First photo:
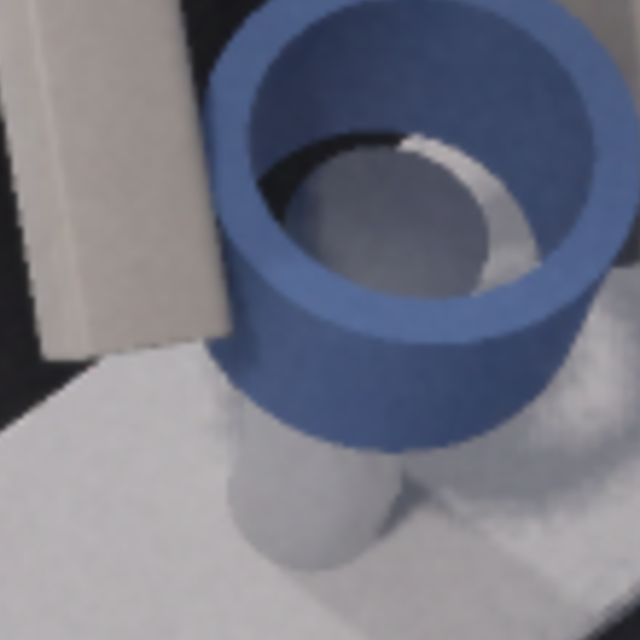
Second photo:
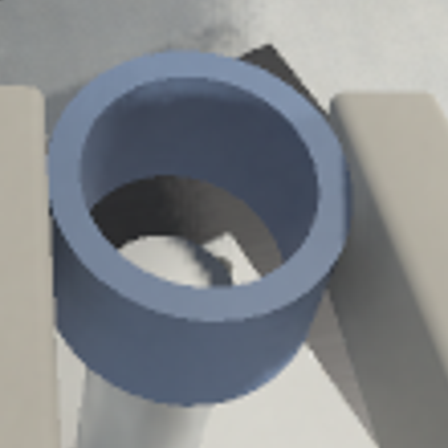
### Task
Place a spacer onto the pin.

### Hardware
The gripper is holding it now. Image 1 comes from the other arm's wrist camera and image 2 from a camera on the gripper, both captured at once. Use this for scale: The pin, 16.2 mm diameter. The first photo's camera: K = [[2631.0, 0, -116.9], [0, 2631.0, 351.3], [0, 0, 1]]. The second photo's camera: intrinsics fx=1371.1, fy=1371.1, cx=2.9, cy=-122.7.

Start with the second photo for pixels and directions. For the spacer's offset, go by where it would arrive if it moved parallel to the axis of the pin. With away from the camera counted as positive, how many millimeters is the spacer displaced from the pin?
3.3 mm
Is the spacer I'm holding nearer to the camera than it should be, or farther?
It's farther than it should be.
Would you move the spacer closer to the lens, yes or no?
Yes
